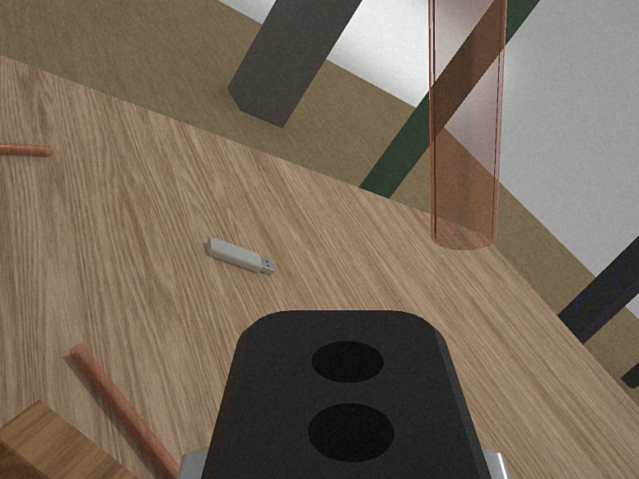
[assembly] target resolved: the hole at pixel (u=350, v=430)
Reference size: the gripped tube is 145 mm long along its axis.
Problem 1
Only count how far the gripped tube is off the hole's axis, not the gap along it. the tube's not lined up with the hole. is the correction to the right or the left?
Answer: to the left
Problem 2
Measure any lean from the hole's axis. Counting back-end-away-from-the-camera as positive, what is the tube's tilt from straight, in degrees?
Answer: -3.1 degrees
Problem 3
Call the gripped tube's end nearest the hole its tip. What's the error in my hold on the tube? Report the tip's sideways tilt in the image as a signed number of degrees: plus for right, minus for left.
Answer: 4.5°
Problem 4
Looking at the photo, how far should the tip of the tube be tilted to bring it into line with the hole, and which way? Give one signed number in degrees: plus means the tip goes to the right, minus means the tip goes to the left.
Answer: -4.5°
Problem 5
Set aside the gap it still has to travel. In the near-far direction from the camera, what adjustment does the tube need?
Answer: Move it nearer the camera.
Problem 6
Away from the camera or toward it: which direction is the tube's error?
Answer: Away from the camera.
